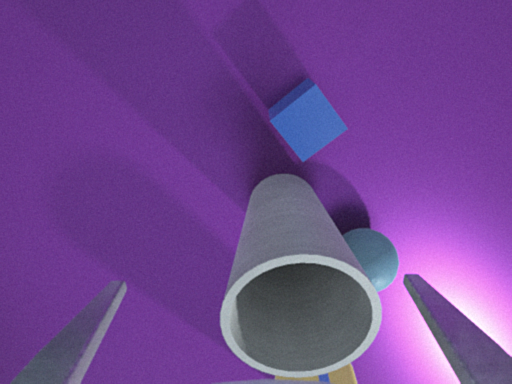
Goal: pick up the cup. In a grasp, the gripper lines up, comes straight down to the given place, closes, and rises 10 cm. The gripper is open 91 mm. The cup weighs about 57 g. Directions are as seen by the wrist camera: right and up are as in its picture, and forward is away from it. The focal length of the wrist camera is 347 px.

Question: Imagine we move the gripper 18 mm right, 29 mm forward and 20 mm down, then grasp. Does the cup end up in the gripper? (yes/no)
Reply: yes

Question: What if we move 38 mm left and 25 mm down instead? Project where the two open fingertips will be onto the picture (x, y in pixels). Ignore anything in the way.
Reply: [9, 359] and [285, 354]

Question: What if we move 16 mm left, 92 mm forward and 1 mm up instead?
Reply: [157, 241] and [310, 237]

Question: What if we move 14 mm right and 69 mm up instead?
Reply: [166, 74] and [444, 65]

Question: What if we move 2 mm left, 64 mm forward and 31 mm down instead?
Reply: [168, 313] and [345, 309]

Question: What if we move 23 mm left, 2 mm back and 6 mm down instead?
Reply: [51, 304] and [332, 297]

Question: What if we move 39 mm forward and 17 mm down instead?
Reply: [159, 299] and [366, 294]
